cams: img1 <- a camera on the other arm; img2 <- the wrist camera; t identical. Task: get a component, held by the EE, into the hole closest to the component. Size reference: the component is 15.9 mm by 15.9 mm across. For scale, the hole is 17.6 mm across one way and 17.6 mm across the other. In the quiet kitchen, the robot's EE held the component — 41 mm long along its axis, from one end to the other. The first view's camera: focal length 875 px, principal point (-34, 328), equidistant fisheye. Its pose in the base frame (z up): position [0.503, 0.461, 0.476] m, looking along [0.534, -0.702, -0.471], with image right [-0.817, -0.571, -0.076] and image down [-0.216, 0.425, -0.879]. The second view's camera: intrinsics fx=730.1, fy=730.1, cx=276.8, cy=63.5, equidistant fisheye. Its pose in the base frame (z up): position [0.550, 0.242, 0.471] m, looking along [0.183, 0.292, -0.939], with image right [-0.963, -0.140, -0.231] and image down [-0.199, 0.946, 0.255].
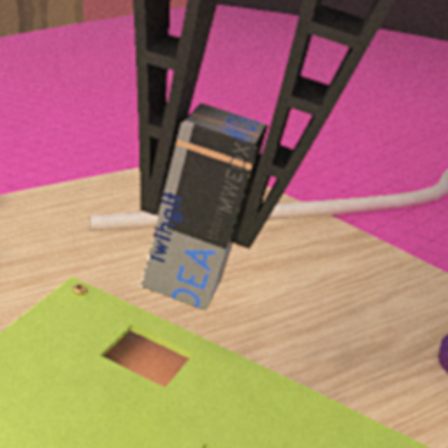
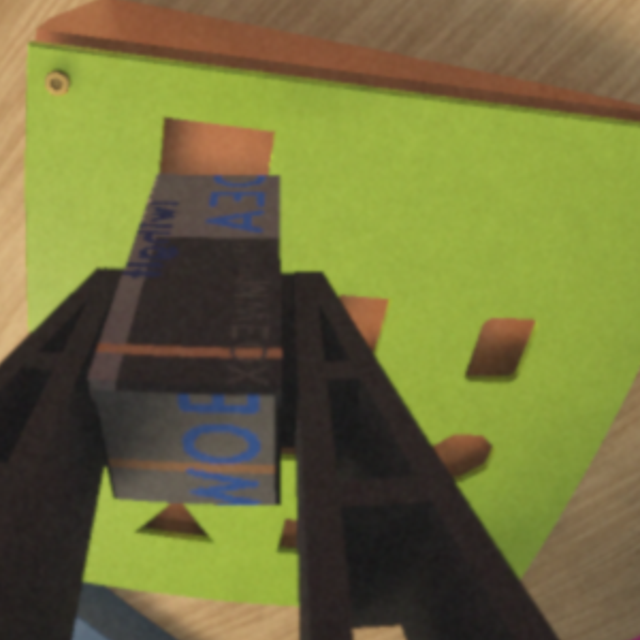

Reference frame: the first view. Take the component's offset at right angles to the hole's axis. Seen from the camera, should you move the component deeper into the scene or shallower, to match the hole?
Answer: Shallower

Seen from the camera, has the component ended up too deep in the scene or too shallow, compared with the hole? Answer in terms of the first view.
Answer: Too deep

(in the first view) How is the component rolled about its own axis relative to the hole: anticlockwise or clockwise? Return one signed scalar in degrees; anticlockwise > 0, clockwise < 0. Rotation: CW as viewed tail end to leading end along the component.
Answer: 8

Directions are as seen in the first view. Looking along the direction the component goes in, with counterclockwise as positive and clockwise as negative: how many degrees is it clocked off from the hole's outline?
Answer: 8°
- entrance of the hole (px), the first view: (147, 354)
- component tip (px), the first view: (181, 284)
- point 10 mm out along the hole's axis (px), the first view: (157, 320)
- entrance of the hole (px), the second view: (213, 174)
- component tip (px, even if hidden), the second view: (220, 226)
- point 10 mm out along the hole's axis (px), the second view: (207, 204)
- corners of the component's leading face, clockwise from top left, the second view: (162, 176), (275, 177), (275, 272), (169, 270)
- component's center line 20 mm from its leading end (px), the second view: (207, 315)
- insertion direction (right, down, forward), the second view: [0.00, -0.29, 0.96]
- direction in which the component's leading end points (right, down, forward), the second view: [0.00, -0.29, 0.96]
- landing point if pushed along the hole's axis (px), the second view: (229, 162)
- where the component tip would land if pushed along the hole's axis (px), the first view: (160, 354)

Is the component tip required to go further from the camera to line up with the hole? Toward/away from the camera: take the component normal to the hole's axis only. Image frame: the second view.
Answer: yes
